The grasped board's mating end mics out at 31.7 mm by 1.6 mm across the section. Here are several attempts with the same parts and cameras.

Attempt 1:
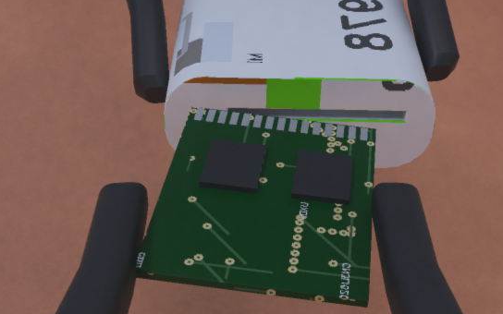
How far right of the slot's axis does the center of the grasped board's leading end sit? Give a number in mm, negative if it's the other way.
-6

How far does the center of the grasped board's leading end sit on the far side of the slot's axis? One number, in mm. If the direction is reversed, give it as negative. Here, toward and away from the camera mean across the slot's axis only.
-4

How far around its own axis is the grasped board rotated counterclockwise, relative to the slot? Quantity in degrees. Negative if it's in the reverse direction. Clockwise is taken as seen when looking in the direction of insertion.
-2
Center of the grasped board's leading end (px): (283, 120)
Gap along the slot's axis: 7 mm

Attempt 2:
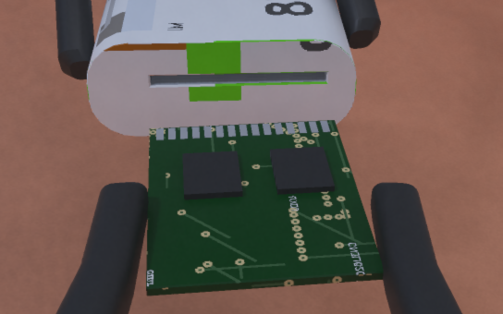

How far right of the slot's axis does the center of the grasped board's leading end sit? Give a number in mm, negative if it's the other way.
0

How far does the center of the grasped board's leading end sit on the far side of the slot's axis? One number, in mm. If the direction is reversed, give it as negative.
3

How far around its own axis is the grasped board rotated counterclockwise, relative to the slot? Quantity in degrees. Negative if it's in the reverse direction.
0
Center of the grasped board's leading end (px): (243, 127)
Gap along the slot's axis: 12 mm

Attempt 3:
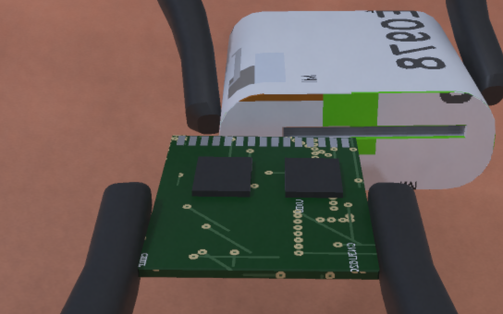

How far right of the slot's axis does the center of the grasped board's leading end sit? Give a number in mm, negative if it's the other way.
-19

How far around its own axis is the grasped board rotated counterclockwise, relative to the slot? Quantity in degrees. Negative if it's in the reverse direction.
-1
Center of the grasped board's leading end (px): (264, 140)
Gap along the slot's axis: 2 mm

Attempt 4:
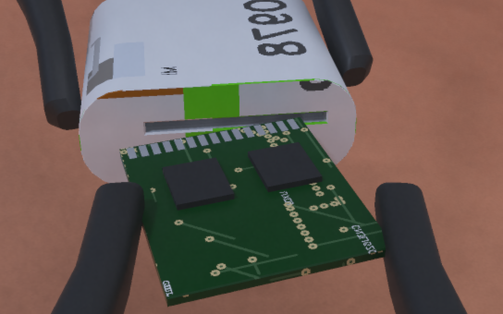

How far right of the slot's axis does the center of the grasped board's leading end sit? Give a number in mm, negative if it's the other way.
-5

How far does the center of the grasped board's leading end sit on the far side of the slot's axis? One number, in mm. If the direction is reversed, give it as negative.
-1

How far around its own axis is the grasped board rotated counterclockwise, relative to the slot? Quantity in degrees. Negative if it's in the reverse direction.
2
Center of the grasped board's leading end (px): (212, 136)
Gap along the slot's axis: 4 mm

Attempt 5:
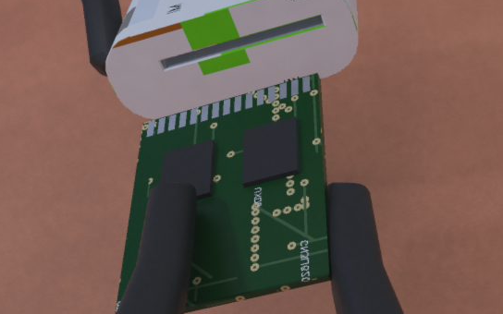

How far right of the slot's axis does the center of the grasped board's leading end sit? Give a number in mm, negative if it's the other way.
0

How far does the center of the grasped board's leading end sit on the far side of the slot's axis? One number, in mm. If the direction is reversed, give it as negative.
0

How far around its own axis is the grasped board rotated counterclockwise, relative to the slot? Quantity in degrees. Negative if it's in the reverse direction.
2
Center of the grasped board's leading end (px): (229, 101)
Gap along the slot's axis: 20 mm

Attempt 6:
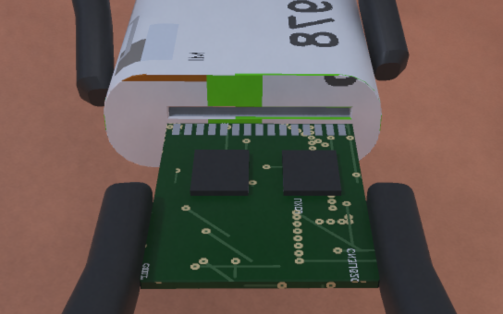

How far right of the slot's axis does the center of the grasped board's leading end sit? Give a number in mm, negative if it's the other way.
0

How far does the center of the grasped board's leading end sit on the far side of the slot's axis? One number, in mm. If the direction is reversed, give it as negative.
0

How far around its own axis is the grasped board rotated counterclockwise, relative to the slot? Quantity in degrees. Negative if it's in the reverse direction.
0
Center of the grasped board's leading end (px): (260, 126)
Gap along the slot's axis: 5 mm

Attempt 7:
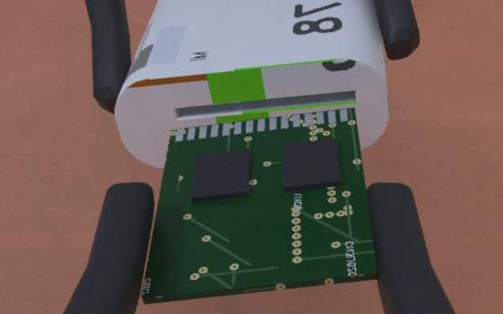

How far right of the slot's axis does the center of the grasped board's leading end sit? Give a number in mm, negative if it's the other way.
0

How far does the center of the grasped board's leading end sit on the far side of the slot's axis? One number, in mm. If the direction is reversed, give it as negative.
0

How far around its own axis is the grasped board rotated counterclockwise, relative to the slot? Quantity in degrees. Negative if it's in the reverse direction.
0
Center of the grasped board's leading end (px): (262, 121)
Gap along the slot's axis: 6 mm

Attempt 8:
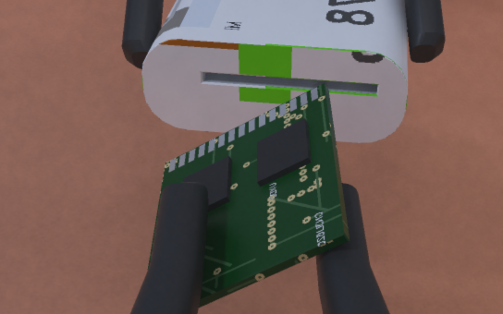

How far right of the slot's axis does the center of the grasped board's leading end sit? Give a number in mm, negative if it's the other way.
-6

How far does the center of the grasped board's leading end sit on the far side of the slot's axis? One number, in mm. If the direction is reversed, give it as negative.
3

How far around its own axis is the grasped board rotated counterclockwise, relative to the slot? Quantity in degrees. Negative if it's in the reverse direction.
31
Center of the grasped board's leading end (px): (245, 126)
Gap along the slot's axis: 13 mm
